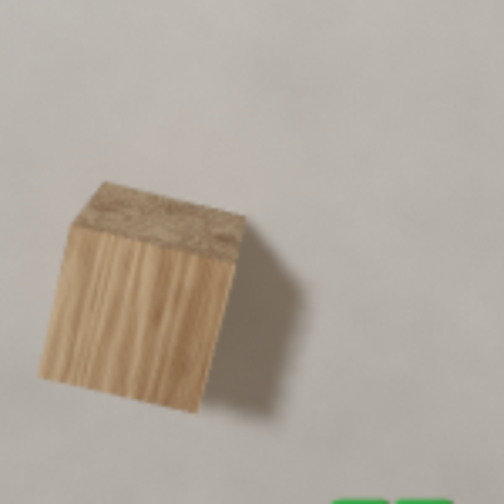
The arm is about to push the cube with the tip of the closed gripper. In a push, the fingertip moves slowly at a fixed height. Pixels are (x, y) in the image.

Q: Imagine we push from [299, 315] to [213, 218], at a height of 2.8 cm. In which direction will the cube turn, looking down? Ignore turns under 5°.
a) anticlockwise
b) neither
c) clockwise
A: a
